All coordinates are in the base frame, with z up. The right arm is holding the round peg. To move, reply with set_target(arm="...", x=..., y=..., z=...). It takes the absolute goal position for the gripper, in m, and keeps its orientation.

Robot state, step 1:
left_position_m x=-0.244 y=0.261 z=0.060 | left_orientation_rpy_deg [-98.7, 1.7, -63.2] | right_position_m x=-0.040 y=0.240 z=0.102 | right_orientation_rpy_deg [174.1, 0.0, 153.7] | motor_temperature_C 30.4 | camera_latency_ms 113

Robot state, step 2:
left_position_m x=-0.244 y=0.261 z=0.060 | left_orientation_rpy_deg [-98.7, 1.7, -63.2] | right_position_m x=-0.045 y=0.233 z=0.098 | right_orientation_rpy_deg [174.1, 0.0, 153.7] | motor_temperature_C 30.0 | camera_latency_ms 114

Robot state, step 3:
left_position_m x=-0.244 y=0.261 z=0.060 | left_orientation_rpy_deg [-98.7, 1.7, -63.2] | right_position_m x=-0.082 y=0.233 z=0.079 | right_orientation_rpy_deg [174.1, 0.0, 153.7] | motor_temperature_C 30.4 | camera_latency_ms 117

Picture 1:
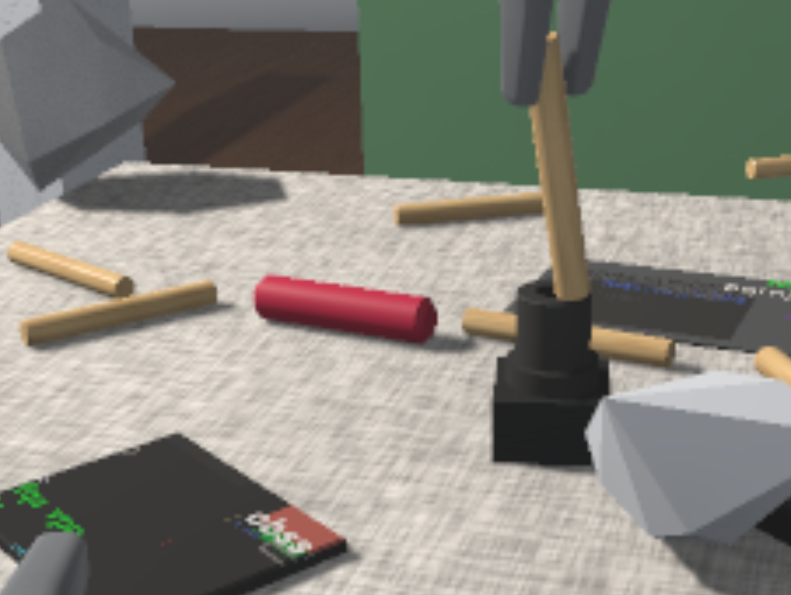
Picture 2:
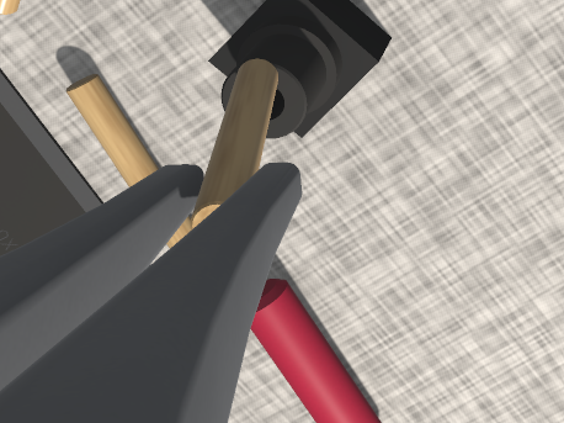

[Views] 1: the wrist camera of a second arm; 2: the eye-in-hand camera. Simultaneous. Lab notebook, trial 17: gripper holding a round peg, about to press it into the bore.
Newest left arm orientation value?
[-98.7, 1.7, -63.2]
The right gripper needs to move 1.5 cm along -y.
set_target(arm="right", x=-0.082, y=0.218, z=0.079)
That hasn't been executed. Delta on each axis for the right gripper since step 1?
x=-0.042 y=-0.007 z=-0.023
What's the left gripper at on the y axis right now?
0.261
